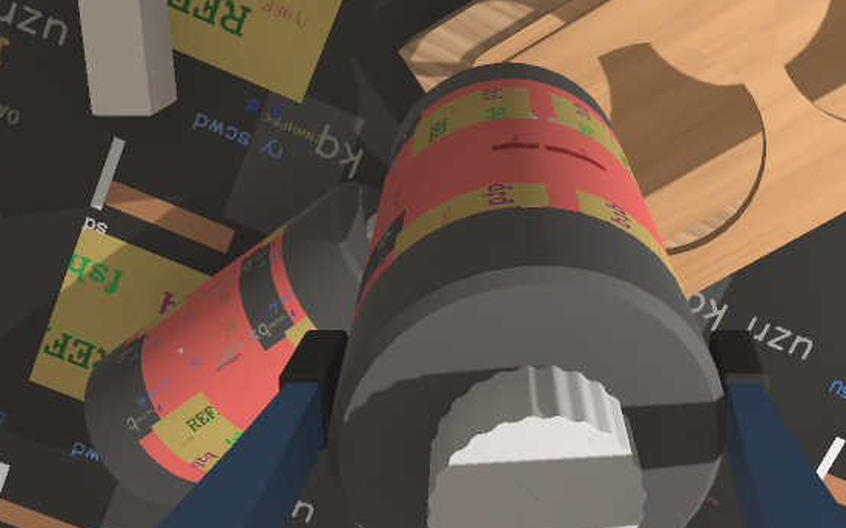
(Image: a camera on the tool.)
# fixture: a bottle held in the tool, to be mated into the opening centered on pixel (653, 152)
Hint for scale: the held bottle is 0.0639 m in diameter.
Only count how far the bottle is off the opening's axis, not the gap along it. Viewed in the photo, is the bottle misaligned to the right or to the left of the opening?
Left

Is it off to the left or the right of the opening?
left

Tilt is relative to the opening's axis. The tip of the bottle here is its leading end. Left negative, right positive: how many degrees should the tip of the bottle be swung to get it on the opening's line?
7°

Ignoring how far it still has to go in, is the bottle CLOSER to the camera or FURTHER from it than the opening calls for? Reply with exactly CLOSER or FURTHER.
FURTHER

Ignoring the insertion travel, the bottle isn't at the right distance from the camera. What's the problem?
It's too far from the camera.

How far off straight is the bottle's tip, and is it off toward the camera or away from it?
3°, toward the camera
